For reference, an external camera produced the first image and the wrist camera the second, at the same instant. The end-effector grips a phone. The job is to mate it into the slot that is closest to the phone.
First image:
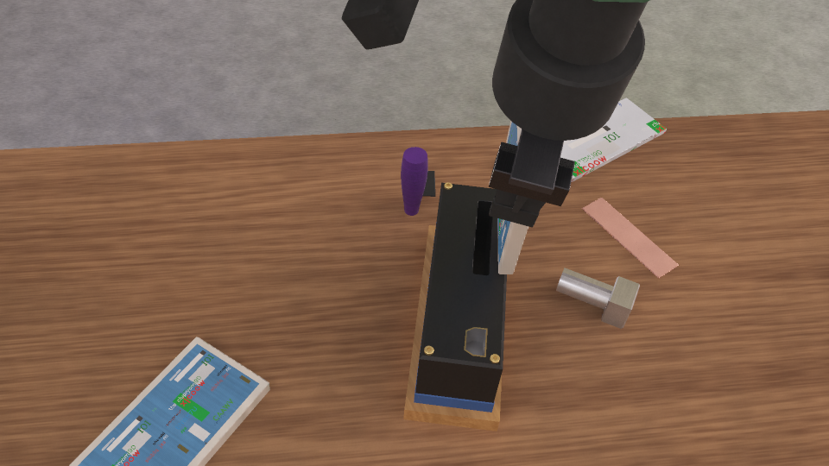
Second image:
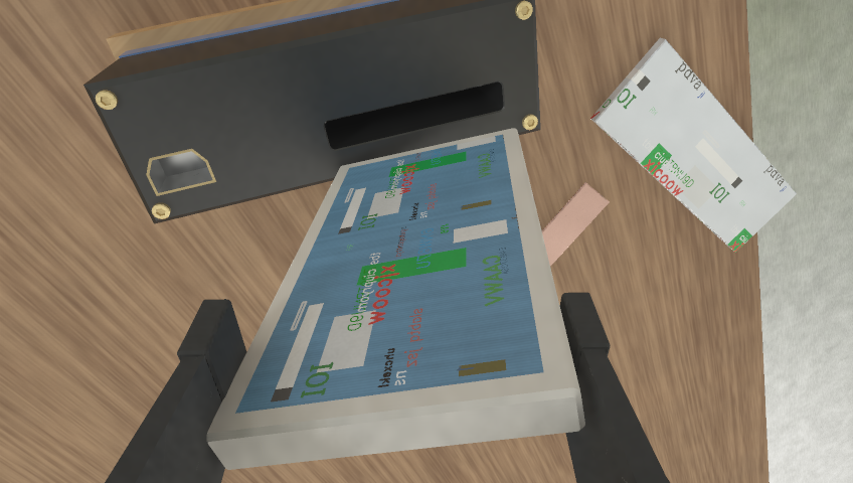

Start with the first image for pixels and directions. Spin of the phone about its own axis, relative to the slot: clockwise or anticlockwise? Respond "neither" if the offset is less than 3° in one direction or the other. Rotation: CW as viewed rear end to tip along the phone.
Anticlockwise
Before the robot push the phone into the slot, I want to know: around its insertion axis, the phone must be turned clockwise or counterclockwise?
Clockwise
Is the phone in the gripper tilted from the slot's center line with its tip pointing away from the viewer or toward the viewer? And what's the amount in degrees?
Away, 17°
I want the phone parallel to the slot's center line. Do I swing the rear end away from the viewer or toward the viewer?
Away
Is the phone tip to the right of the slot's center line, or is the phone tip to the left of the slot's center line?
Right
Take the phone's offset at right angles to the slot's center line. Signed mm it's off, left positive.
-13.8 mm
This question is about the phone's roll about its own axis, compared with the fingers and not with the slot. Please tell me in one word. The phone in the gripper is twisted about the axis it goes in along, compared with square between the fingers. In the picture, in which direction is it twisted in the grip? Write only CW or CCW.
CCW
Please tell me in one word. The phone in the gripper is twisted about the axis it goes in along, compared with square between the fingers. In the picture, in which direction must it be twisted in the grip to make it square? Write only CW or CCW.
CW
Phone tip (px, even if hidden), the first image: (504, 229)
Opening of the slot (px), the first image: (483, 236)
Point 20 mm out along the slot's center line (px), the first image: (486, 217)
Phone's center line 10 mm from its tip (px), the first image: (506, 223)
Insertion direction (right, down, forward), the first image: [-0.05, 0.64, 0.76]
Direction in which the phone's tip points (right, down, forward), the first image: [0.01, 0.40, 0.92]
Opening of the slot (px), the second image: (417, 115)
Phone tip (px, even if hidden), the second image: (428, 159)
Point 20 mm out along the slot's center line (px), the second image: (429, 132)
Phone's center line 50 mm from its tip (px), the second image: (418, 226)
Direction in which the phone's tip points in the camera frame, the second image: [0.06, -0.53, 0.85]
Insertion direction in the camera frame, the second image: [-0.23, -0.49, 0.84]
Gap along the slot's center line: 10.1 mm
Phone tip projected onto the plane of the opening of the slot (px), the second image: (422, 150)
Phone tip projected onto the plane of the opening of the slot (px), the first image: (502, 238)
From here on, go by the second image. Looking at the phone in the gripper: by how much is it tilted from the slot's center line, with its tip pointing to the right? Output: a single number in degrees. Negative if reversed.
17
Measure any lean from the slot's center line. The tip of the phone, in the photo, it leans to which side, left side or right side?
right
